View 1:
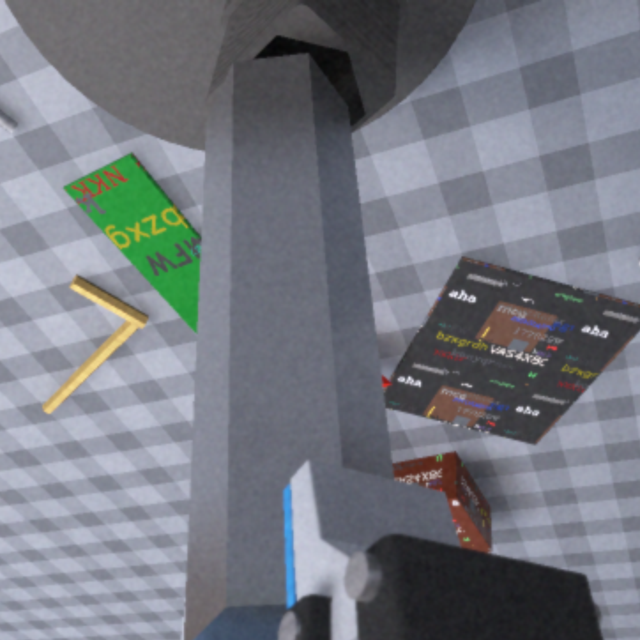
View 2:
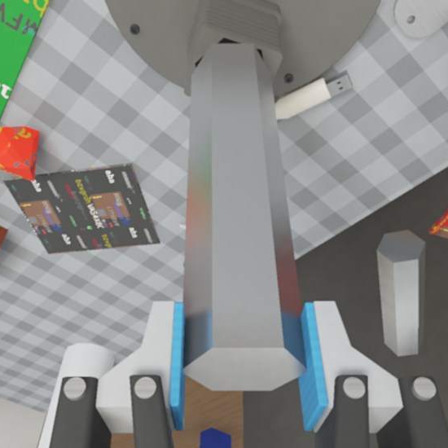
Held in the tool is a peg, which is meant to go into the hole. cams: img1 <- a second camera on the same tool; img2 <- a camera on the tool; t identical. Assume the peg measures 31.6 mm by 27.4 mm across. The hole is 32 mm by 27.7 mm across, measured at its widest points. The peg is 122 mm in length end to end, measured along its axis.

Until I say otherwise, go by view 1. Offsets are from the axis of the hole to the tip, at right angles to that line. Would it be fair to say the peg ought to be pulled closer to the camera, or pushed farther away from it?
pushed
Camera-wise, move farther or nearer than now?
Farther
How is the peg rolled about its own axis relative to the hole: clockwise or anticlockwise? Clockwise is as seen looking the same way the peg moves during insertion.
Anticlockwise
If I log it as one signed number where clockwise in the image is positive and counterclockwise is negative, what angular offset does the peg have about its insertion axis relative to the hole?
-17°
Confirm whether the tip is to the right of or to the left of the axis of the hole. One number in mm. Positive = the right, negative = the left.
-4.2
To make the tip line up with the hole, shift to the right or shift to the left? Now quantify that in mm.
Right, 4.2 mm
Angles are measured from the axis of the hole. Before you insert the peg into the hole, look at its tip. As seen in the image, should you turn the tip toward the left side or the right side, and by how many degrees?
The right side, 8 degrees
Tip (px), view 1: [276, 114]
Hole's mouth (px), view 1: [298, 98]
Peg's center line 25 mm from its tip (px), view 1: [279, 186]
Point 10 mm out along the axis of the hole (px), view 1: [293, 124]
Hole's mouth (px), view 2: [231, 75]
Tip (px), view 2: [231, 75]
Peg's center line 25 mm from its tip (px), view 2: [233, 115]
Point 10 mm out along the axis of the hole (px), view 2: [231, 86]
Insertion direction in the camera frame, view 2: [0.04, -0.72, 0.70]
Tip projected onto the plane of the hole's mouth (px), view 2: [231, 65]
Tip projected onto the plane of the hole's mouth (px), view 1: [280, 91]
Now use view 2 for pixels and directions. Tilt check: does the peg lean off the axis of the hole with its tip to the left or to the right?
Left
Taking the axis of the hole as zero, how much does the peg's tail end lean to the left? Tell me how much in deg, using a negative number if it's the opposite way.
-2
